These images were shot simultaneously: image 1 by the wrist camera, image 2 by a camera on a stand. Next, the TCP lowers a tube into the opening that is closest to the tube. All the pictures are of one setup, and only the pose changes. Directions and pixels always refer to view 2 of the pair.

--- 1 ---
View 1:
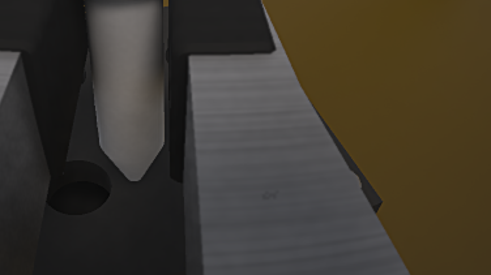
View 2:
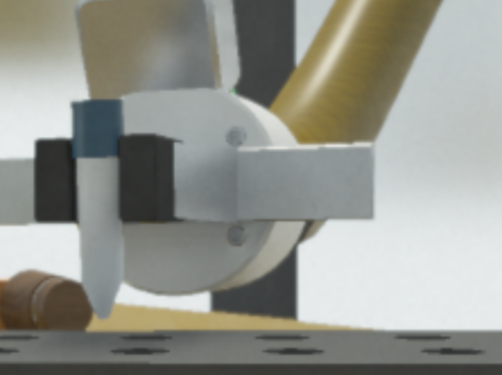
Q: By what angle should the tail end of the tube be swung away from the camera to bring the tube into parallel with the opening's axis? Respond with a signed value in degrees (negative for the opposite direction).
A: 4
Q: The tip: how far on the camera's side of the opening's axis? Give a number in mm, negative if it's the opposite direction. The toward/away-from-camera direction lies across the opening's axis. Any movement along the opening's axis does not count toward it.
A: -3.2
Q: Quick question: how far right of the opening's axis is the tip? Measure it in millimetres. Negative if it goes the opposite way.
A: -8.9
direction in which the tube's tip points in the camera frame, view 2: [0.03, 1.00, 0.09]
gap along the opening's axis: 3.9 mm

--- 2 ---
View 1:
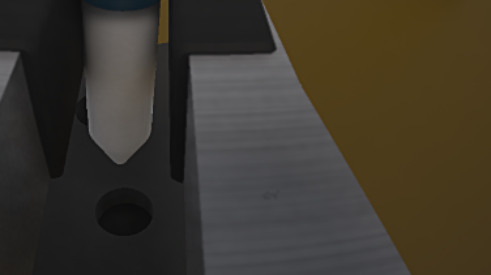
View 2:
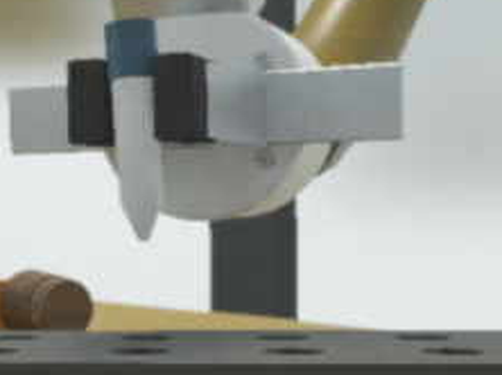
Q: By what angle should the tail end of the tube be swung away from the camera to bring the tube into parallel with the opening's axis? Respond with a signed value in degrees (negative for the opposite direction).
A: -2
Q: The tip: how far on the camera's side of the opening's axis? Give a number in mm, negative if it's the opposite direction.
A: -1.6
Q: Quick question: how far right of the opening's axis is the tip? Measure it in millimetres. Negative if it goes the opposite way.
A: -0.1
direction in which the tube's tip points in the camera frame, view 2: [0.06, 1.00, -0.02]
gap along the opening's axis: 20.3 mm

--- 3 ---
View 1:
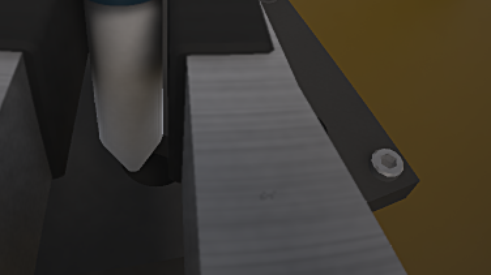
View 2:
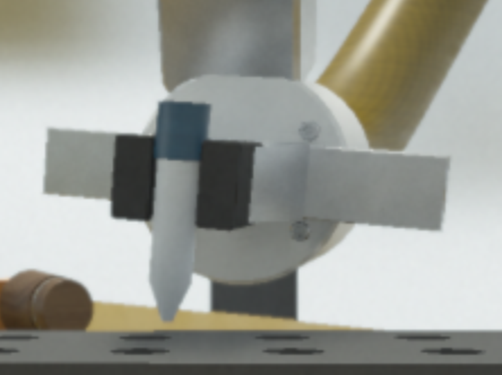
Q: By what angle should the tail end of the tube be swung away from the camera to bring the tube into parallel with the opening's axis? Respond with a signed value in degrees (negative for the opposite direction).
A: 5
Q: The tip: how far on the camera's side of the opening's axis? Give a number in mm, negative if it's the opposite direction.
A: -2.8
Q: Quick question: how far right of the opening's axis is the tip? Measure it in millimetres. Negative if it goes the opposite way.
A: 4.5
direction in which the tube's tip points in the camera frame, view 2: [-0.07, 0.99, 0.12]
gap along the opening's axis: 3.3 mm

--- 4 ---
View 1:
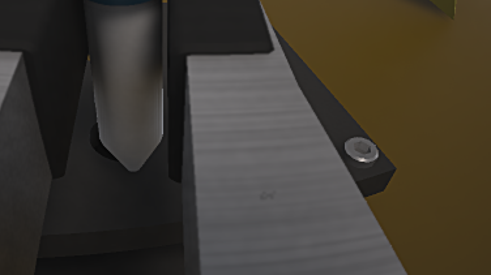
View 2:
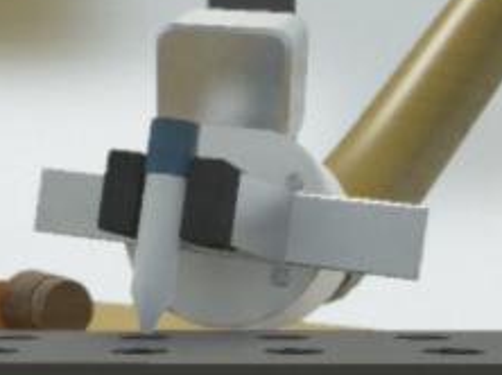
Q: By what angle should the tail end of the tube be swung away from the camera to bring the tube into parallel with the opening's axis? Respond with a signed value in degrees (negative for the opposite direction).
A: -3
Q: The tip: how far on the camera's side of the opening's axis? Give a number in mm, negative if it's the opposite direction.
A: -6.9
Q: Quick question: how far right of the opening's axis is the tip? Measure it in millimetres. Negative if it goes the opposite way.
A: 0.0
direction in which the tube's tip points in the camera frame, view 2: [-0.14, 0.99, -0.02]
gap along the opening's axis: 0.3 mm

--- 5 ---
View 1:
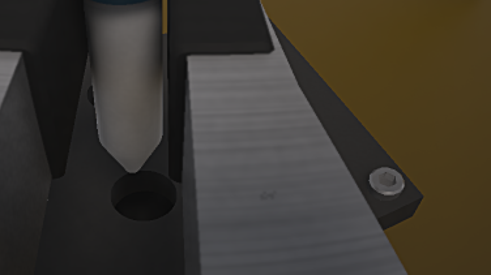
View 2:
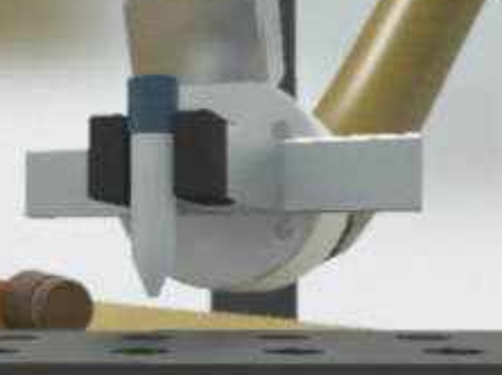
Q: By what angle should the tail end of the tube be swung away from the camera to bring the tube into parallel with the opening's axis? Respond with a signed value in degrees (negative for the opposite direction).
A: -3
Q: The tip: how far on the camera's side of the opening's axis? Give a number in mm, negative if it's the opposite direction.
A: -0.3
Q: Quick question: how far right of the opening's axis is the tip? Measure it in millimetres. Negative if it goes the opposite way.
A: 1.6
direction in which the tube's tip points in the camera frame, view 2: [0.00, 1.00, -0.03]
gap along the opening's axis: 8.3 mm
